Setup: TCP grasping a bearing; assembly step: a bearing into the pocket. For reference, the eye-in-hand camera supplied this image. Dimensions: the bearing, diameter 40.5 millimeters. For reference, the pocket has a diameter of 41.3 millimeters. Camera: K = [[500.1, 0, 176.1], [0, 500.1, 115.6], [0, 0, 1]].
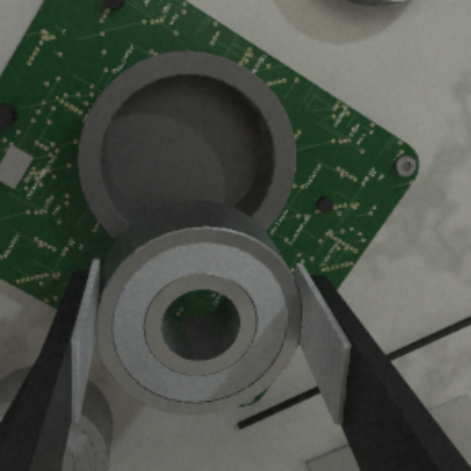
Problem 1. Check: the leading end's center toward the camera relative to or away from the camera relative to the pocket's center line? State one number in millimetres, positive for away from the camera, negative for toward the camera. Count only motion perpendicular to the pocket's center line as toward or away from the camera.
25.1
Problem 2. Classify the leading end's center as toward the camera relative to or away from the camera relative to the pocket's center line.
away
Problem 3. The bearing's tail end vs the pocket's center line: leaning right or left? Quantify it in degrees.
right, 1.9 degrees
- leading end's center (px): (192, 286)
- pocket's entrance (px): (187, 162)
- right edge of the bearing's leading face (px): (281, 269)
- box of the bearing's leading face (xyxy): [101, 200, 282, 367]
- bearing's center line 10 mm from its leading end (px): (198, 312)
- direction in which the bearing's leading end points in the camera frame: [-0.08, -0.19, 0.98]
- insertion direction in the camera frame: [-0.04, -0.15, 0.99]
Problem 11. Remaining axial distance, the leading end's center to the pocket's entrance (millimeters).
Hard to tell when looking along the axis: about 1 to 14 mm. A side view would settle it.
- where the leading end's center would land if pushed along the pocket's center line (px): (189, 264)
